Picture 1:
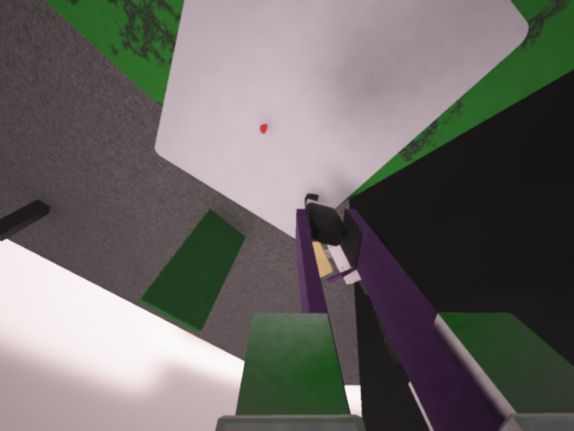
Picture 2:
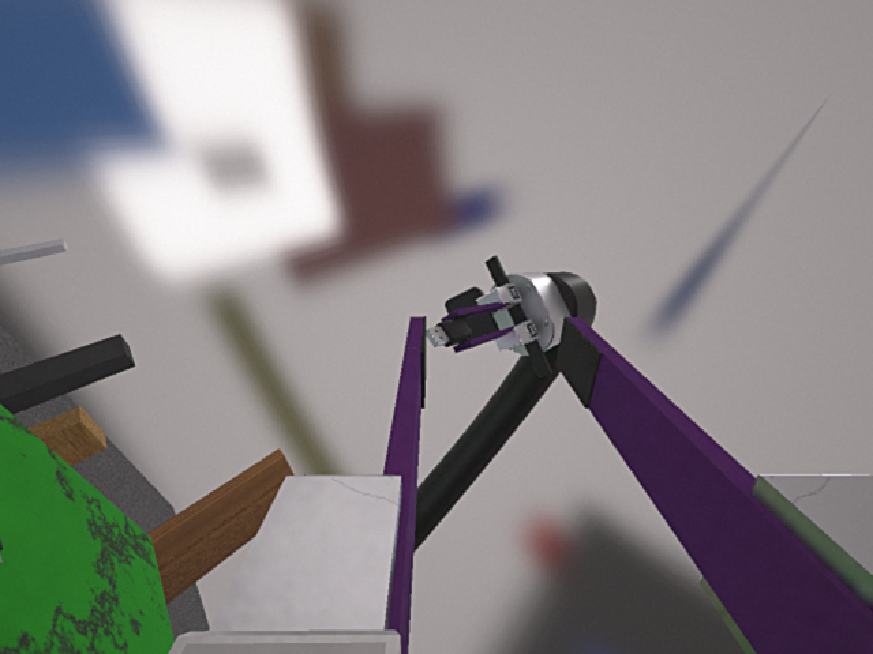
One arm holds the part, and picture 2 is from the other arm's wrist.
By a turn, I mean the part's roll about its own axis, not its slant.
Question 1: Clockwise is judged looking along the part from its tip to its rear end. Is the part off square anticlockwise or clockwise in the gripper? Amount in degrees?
16° anticlockwise

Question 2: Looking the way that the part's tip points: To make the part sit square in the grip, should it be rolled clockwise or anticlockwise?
Anticlockwise

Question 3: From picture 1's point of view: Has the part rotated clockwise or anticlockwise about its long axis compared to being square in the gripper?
Clockwise

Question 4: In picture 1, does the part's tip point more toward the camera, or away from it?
Away

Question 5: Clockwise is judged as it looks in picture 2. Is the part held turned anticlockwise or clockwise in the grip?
Anticlockwise
